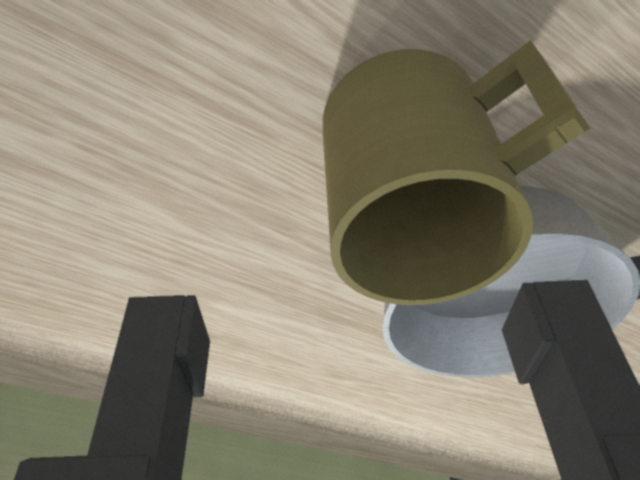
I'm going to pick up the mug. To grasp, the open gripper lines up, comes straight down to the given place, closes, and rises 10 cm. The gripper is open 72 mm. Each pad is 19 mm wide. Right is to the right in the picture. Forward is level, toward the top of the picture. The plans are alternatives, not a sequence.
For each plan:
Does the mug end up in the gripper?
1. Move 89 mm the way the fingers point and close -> No.
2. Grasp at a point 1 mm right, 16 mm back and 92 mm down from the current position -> No.
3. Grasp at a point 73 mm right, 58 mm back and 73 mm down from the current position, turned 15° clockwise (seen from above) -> Yes.
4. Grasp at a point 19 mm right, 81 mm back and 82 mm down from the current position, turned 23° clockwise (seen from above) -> No.
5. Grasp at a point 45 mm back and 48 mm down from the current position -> No.
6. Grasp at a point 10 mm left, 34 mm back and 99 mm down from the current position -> Yes.
